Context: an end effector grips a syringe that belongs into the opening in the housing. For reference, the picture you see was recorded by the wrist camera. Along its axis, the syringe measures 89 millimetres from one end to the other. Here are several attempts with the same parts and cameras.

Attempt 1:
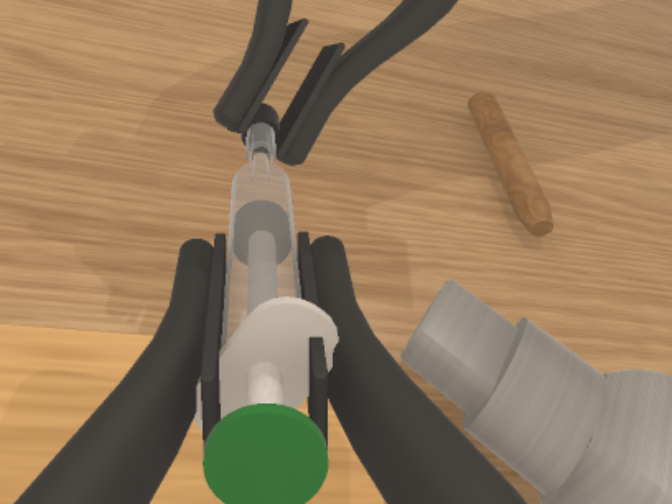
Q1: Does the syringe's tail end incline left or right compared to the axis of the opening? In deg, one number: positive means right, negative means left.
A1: 0.0
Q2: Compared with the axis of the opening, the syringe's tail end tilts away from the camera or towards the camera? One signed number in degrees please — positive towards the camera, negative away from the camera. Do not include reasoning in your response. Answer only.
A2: 0.0
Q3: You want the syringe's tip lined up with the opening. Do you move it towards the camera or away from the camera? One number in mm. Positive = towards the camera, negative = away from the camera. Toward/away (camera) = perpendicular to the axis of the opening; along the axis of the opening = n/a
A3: -2
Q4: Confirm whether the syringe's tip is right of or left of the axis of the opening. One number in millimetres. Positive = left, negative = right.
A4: 0
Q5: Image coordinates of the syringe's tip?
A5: (260, 158)
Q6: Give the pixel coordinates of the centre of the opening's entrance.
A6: (261, 155)
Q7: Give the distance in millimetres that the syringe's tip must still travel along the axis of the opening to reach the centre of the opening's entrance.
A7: 6 mm

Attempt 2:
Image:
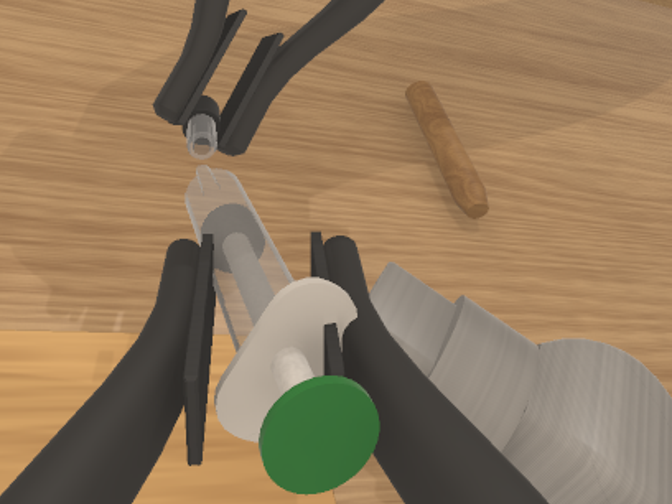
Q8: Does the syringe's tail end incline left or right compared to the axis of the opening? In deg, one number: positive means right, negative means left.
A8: +9.1
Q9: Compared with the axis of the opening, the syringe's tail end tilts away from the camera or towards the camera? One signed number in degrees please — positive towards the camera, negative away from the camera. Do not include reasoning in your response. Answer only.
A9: +3.1
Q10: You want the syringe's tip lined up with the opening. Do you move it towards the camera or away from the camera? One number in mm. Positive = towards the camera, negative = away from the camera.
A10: +3
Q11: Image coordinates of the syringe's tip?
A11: (202, 170)
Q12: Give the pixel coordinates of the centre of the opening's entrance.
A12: (202, 146)
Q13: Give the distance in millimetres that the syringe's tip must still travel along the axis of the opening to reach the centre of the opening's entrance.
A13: 8 mm

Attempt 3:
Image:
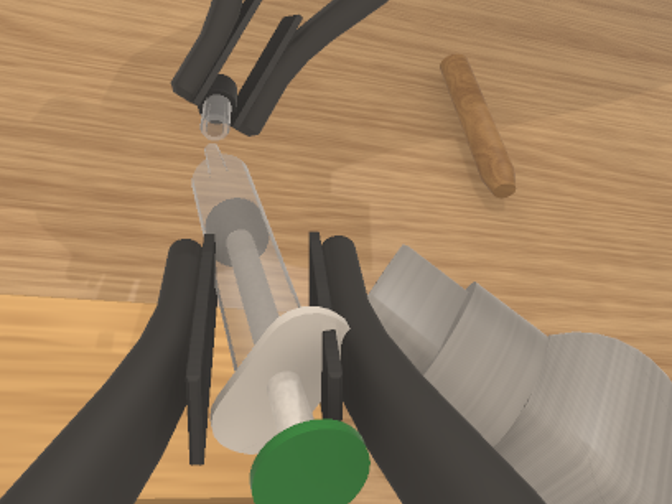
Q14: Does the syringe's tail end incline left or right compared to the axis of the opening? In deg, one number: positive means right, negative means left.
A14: +11.5
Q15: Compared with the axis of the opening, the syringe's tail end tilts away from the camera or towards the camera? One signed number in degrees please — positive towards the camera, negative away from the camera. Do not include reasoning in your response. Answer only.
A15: +1.7
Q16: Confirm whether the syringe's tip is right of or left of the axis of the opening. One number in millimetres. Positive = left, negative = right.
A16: 0
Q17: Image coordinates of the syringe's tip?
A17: (211, 149)
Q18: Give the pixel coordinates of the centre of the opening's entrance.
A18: (214, 128)
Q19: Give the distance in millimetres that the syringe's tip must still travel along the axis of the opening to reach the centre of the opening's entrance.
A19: 11 mm

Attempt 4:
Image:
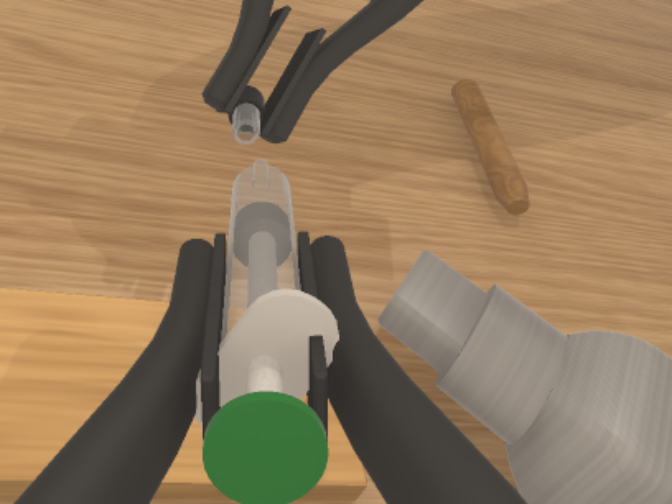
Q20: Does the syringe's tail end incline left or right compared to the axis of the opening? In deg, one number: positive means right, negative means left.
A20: -0.1
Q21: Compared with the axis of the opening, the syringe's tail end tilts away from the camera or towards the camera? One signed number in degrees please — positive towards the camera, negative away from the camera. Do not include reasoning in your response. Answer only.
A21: +2.1
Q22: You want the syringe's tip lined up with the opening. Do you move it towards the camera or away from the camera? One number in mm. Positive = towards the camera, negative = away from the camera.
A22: 0
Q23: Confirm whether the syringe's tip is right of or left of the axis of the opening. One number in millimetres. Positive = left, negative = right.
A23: -4
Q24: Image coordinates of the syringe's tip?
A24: (260, 164)
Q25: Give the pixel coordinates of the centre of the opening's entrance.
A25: (246, 132)
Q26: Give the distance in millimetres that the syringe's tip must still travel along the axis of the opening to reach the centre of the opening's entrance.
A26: 20 mm

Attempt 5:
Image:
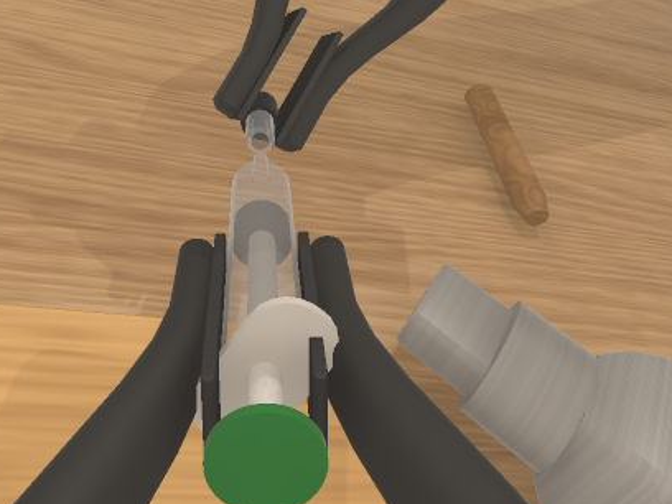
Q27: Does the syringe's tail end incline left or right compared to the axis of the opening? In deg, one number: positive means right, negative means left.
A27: 0.0
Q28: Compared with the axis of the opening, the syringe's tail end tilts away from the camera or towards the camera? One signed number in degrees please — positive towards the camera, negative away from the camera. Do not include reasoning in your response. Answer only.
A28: 0.0
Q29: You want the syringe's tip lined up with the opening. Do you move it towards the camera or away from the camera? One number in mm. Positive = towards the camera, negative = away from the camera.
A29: 0
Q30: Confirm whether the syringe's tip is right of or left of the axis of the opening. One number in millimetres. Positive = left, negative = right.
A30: 0
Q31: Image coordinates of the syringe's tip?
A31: (260, 158)
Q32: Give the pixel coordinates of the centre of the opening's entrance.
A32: (260, 141)
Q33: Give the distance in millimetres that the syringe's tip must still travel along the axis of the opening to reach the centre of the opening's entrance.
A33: 10 mm

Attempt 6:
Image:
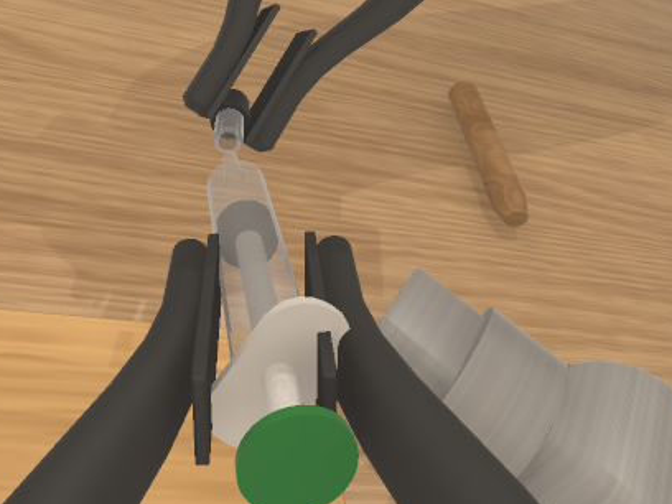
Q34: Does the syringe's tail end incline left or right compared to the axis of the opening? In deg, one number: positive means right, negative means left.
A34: +7.5
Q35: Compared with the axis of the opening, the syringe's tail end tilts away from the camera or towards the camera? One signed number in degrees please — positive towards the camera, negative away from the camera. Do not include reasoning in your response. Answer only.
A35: +0.9
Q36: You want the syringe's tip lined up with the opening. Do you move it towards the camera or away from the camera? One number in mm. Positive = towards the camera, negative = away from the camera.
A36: +1
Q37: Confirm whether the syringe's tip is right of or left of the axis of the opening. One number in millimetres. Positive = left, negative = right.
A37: -1
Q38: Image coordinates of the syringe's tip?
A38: (229, 157)
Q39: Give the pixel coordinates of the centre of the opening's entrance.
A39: (228, 141)
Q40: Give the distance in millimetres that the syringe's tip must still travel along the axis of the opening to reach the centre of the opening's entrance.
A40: 6 mm

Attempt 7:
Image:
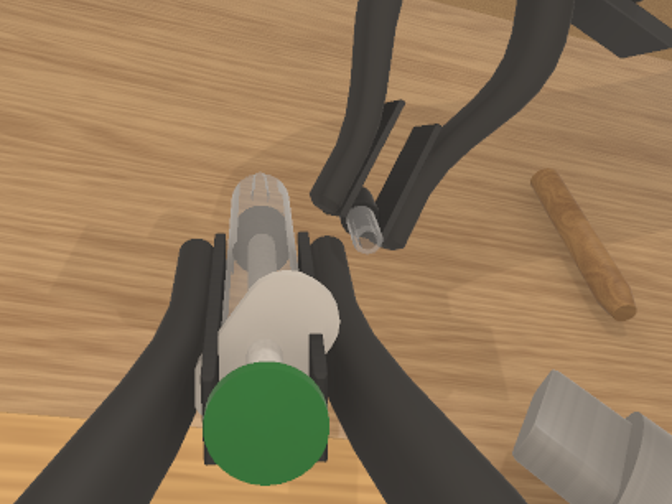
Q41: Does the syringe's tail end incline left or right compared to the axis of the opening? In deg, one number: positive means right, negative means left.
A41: +0.5
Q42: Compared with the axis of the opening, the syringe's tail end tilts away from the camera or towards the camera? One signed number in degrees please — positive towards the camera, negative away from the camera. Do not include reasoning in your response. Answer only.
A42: +1.3
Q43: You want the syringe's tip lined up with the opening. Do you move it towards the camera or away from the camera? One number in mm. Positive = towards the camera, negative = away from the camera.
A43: -22
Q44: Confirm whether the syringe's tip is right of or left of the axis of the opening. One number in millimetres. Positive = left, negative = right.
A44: +24
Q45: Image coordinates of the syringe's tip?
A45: (259, 179)
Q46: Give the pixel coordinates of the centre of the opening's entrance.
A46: (367, 240)
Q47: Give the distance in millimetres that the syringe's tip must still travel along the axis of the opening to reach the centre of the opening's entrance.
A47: 0 mm

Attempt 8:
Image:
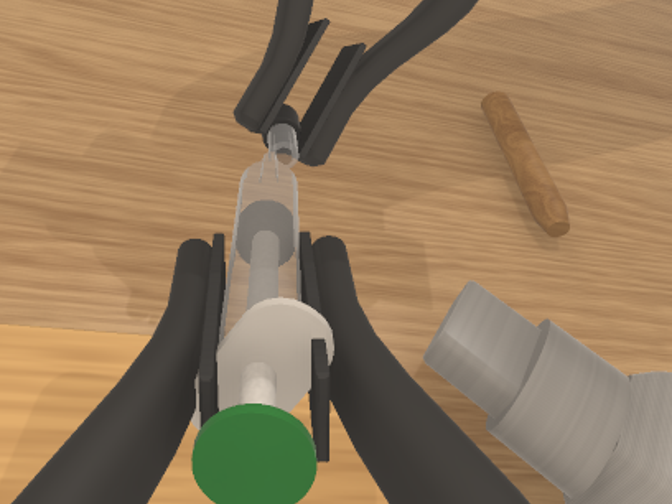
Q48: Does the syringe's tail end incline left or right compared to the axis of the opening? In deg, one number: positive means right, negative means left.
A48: -2.5
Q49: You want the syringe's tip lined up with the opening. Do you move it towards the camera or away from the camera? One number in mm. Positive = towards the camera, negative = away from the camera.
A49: -2
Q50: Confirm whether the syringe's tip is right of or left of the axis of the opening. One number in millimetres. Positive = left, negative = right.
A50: +3
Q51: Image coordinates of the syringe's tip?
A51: (270, 158)
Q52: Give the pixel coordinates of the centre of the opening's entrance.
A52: (283, 156)
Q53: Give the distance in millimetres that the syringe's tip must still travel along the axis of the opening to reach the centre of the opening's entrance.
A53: 5 mm
